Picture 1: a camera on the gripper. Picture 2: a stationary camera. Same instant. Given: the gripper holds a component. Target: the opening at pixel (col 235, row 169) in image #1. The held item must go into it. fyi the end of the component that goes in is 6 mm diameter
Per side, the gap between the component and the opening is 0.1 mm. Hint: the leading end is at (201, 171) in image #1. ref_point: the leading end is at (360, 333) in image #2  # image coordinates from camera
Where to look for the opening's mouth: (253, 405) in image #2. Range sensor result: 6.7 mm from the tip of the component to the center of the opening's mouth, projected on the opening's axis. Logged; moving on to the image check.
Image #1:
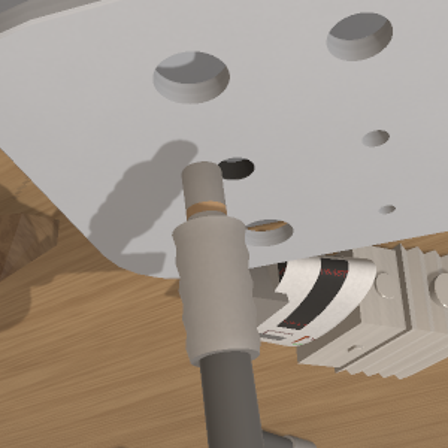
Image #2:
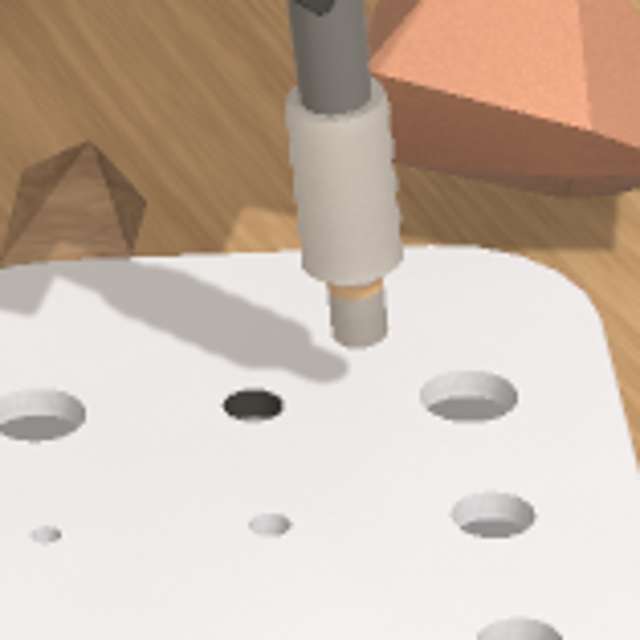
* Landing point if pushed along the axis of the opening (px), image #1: (198, 131)
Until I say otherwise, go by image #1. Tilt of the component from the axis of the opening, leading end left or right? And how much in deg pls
Left, 3°
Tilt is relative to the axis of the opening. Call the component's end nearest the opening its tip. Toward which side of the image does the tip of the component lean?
Left
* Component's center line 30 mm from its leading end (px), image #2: (334, 86)
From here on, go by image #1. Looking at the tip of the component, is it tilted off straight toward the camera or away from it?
Toward
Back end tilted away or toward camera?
away
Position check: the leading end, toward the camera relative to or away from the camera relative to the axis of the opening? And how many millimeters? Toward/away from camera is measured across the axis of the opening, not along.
Toward, 10.7 mm
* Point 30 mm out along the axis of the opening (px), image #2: (252, 155)
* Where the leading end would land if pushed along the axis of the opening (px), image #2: (359, 387)
